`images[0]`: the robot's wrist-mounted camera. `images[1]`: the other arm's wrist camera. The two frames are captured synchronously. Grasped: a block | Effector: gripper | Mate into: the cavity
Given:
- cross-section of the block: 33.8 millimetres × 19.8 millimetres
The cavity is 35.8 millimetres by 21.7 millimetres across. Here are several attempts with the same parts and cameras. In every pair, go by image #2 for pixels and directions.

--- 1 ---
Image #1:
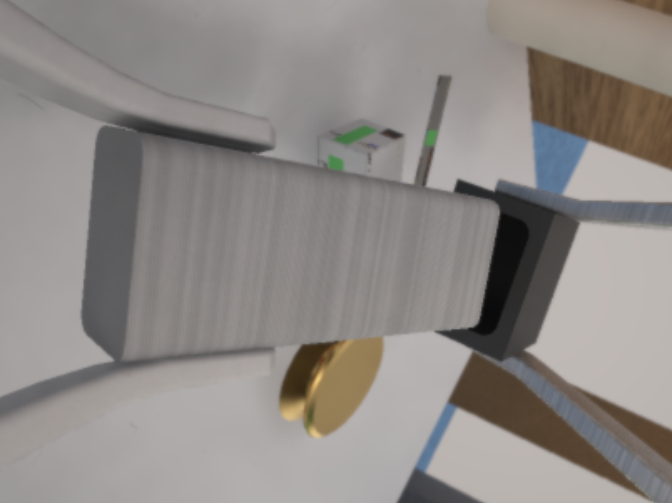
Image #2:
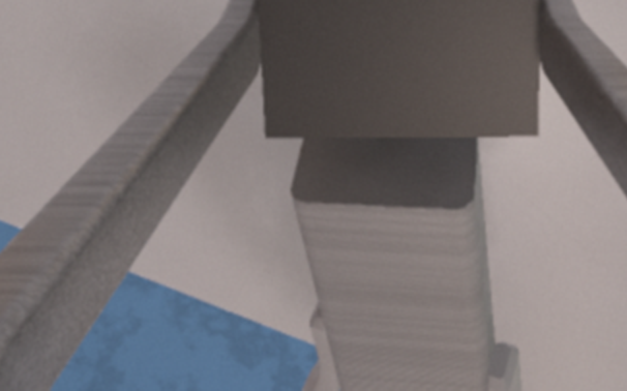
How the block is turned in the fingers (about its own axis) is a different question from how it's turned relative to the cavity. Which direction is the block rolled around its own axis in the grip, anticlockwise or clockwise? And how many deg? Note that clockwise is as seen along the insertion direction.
14.1 deg clockwise
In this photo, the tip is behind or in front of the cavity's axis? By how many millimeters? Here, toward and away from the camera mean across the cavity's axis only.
0.5 mm behind
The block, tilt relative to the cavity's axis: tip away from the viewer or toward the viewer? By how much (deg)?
18.8 deg toward
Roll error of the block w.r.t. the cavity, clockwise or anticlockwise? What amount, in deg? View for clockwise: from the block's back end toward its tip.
7.4 deg anticlockwise
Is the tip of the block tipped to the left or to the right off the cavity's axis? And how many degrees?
5.2 deg left
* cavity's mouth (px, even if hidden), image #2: (401, 89)

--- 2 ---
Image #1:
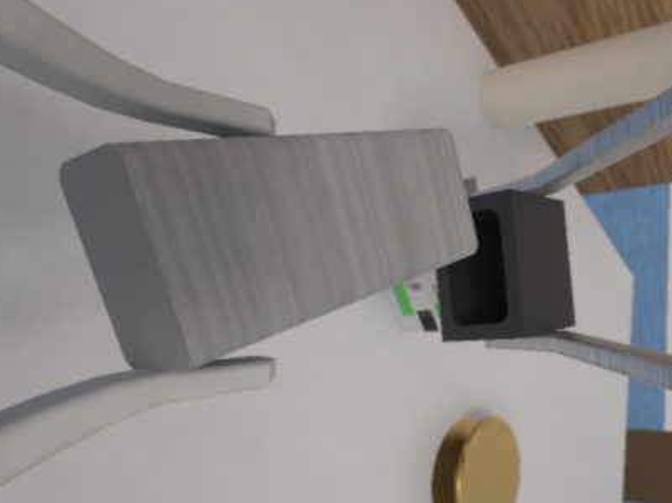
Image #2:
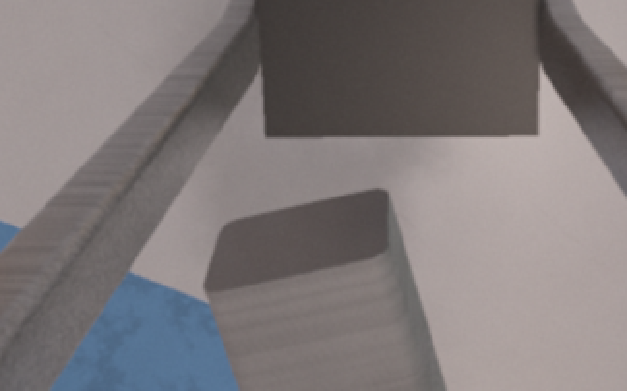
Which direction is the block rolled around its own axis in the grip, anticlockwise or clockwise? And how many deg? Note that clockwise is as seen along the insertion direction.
5.3 deg anticlockwise
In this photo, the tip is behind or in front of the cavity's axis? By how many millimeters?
5.7 mm in front
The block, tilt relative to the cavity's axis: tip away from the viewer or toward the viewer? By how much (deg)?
0.8 deg away
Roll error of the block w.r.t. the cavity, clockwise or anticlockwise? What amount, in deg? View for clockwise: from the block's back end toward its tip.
0.1 deg clockwise
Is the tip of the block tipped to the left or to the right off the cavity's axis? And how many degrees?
13.6 deg left
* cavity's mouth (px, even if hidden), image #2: (401, 89)

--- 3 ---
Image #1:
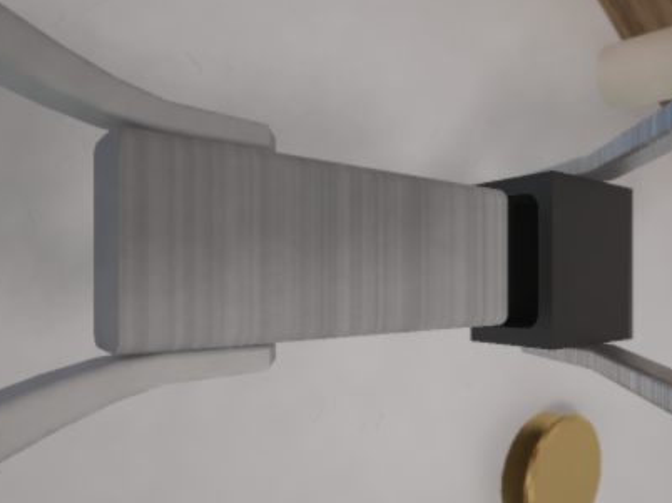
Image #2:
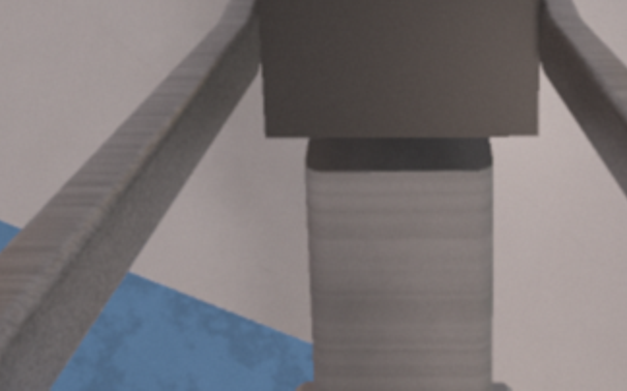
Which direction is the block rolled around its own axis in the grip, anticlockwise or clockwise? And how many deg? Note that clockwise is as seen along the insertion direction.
0.0 deg
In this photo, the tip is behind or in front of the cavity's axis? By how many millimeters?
0.0 mm
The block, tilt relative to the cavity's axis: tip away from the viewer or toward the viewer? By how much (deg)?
0.1 deg toward
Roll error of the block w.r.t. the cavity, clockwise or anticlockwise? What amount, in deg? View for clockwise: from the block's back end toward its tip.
0.0 deg
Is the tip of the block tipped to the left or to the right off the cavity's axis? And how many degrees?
0.1 deg left
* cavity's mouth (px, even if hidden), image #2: (401, 89)
